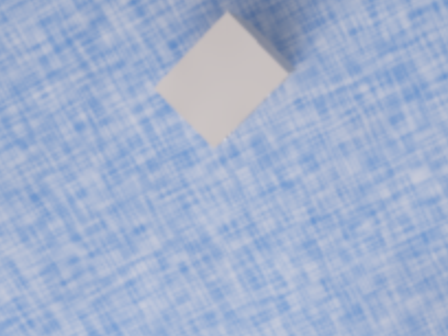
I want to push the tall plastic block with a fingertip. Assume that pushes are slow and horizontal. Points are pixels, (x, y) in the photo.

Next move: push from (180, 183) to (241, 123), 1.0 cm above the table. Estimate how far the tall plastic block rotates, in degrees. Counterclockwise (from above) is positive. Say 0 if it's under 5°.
35
